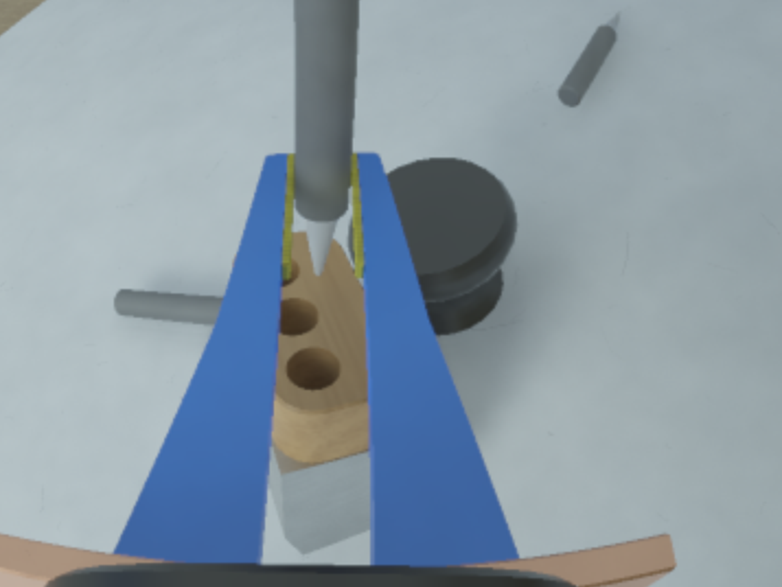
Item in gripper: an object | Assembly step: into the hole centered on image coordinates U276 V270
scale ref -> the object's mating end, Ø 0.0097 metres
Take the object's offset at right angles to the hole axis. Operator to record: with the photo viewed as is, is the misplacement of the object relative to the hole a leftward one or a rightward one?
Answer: Rightward
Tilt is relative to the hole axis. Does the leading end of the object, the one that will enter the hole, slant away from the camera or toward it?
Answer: away
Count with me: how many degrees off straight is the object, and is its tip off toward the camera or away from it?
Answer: 2 degrees, away from the camera.
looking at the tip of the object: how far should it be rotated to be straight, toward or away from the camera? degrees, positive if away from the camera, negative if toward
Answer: -2°
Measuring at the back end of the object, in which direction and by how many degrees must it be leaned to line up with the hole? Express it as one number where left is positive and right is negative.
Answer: +2°
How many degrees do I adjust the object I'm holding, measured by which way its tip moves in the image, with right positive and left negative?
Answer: 2°
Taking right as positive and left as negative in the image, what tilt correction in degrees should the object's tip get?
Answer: 2°
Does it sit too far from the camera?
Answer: No.
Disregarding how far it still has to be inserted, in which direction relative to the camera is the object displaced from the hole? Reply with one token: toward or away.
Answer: toward
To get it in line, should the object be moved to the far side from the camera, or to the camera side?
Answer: To the far side from the camera, 8.7 mm.
